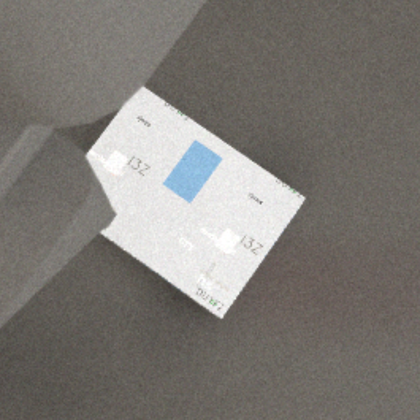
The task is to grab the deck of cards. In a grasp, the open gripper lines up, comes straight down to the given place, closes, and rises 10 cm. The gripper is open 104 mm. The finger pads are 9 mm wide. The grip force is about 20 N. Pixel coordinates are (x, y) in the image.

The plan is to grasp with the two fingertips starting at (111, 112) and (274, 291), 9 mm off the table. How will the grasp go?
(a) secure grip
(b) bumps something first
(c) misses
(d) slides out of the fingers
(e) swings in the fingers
a
